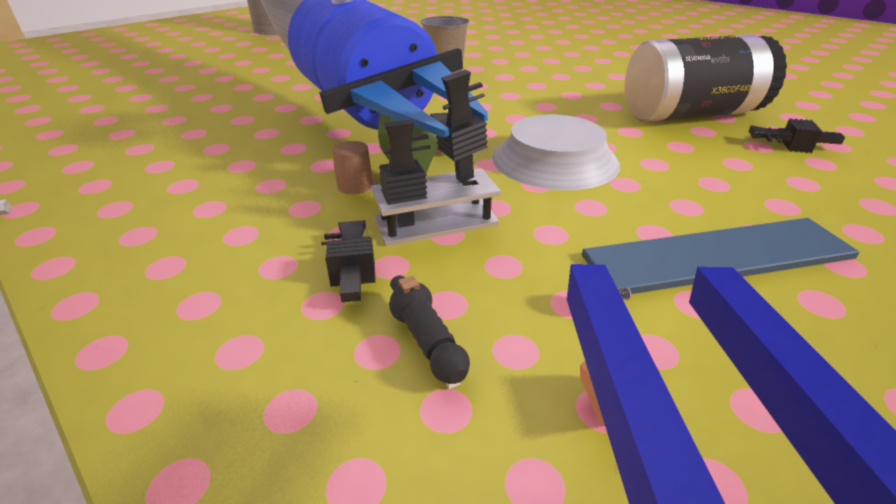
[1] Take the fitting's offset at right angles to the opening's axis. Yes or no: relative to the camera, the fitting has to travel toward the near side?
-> Yes
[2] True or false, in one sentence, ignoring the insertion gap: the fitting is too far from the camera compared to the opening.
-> True, it is too far from the camera.
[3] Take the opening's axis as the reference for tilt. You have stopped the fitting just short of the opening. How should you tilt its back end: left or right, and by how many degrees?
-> Right, 5.0°
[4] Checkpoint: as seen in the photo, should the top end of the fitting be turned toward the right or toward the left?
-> right
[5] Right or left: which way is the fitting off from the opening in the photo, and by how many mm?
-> Left, 2.8 mm
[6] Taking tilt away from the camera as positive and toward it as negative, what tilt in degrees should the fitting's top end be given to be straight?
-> +5.3°
